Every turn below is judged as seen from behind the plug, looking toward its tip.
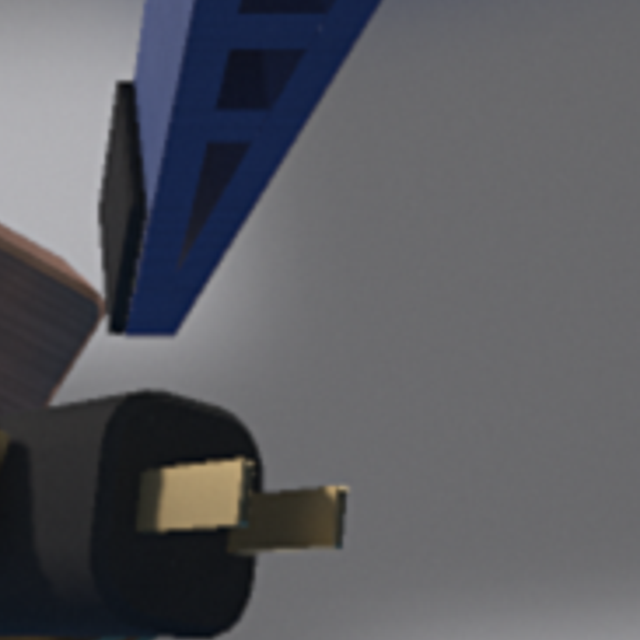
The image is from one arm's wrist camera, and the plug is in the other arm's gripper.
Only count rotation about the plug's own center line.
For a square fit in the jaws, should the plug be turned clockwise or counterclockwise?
Counterclockwise
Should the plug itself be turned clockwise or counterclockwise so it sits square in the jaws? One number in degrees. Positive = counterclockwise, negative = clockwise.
11.9
